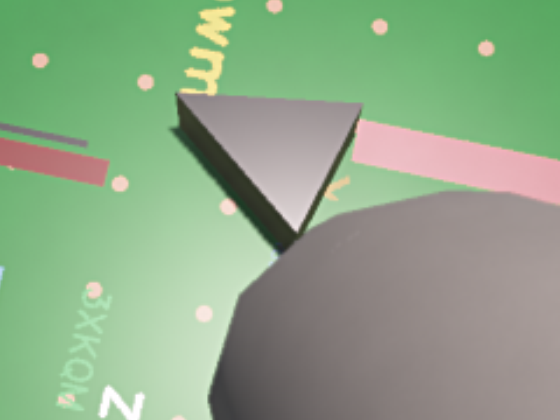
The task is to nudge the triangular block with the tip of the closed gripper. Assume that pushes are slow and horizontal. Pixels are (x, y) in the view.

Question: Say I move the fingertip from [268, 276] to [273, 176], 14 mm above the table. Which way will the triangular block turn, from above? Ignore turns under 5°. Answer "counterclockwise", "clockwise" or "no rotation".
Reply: counterclockwise
